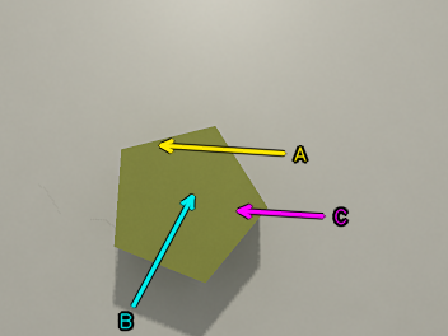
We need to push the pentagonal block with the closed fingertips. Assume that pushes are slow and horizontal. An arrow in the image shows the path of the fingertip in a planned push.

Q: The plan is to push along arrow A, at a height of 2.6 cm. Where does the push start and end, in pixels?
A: From (283, 153) to (161, 145)

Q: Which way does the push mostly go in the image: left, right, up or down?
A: left

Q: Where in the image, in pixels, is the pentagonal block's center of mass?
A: (185, 205)

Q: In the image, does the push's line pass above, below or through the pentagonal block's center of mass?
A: Above it

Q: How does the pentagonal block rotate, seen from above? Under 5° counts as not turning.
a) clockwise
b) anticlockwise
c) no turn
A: b
